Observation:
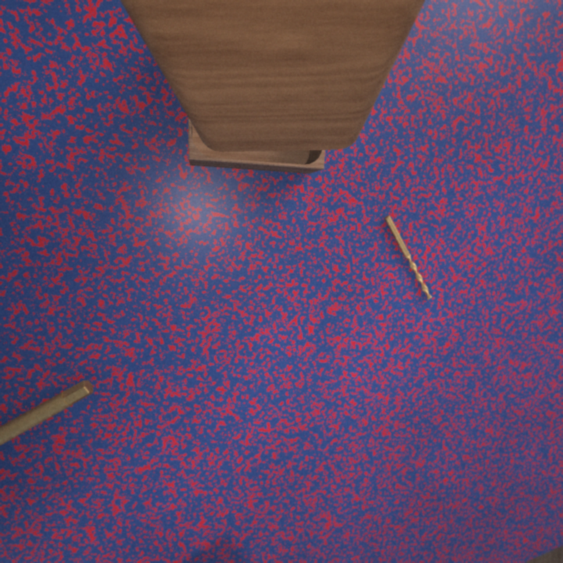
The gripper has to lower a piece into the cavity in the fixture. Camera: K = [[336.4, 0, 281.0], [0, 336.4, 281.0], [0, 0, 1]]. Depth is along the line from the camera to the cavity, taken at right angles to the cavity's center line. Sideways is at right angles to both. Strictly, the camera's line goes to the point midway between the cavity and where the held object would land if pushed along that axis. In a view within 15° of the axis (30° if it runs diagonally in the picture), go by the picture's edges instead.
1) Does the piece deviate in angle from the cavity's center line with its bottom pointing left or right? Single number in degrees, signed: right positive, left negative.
19
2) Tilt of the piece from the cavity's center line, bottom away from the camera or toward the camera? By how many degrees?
4° toward
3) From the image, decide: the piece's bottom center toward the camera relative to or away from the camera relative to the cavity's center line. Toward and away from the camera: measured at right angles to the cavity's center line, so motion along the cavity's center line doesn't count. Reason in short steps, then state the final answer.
Bottom at [278, 69], cavity at [261, 89]
Gap along the axis ≈ 24.3 mm
Pushed straight in, it lands at [264, 94]
Its miss has a component of 2.4 px toward the camera
Scale that way ≈ 2.64 px/mm
Offset = 2.4 / 2.64 = 0.9 mm
Answer: toward
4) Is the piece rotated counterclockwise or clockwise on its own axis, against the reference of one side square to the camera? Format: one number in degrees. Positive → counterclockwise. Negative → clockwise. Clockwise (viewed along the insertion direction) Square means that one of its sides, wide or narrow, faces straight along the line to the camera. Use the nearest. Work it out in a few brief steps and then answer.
Across its bottom, its midline runs from [197, 71] to [360, 68]
Square to the camera, that would run from [197, 73] to [360, 66]
So it's rolled about 1° clockwise
Answer: -1
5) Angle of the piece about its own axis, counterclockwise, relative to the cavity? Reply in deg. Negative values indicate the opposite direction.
2
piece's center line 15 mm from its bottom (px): [277, 35]
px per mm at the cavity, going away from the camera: 2.6
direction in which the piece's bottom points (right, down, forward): [0.01, 0.01, 1.00]
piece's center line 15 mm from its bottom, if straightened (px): [291, 48]
